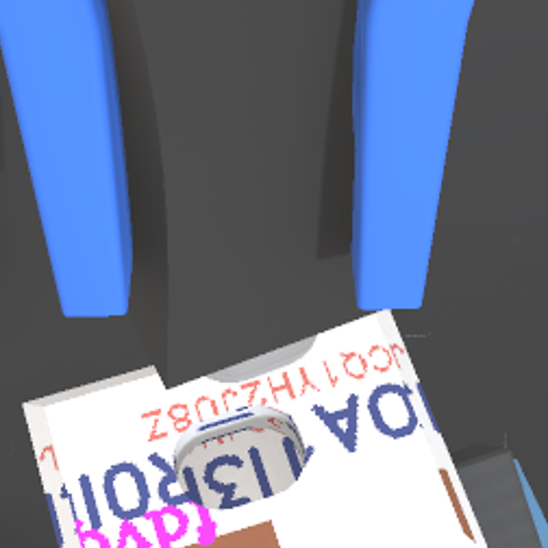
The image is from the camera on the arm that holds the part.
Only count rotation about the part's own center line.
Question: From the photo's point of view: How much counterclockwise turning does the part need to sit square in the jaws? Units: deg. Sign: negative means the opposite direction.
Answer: -23
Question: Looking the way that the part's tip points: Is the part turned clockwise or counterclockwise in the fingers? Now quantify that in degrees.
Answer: 23 degrees counterclockwise
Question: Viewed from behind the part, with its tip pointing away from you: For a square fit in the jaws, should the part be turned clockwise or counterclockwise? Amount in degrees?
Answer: 23 degrees clockwise
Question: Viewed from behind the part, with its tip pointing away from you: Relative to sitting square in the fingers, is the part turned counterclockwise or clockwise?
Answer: Counterclockwise
